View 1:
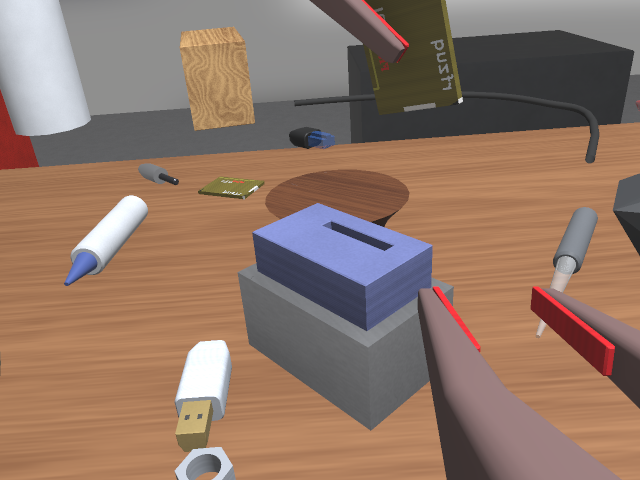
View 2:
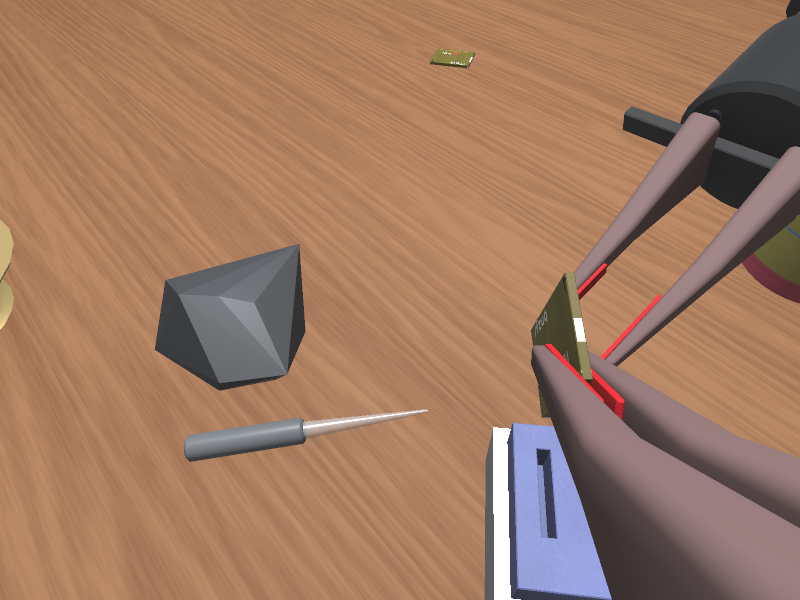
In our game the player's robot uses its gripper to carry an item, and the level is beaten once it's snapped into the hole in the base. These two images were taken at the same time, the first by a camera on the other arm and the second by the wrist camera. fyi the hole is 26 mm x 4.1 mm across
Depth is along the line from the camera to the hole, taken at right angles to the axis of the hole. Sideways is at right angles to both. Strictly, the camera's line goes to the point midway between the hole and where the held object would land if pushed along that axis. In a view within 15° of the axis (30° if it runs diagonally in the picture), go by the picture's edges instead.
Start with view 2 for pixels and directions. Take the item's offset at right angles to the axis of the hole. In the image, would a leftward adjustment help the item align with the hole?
No
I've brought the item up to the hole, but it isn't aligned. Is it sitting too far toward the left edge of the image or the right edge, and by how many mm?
The left edge, 13.7 mm
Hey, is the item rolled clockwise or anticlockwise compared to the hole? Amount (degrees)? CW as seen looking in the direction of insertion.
6° anticlockwise
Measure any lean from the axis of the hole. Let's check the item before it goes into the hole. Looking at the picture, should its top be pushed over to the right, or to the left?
Left
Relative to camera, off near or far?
Far
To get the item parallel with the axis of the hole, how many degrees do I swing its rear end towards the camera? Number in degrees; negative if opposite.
-10
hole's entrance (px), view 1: (356, 234)
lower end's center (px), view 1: (418, 109)
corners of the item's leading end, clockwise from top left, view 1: (379, 115), (383, 113), (463, 102), (459, 104)
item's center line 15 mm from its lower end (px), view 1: (406, 49)
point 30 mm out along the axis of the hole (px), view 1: (352, 138)
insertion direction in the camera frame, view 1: [0.07, 0.88, 0.46]
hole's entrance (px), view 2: (546, 491)
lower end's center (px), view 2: (539, 372)
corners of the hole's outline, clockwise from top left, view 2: (536, 448), (550, 449), (557, 538), (542, 536)
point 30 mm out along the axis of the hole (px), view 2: (568, 450)
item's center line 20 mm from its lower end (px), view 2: (561, 344)
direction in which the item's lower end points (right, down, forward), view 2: [0.00, 0.44, 0.90]
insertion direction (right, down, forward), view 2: [0.04, 0.63, 0.77]
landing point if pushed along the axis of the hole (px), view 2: (518, 435)
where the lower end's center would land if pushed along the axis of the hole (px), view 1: (416, 242)
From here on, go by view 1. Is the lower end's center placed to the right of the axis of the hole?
yes
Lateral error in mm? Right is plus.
17.7 mm
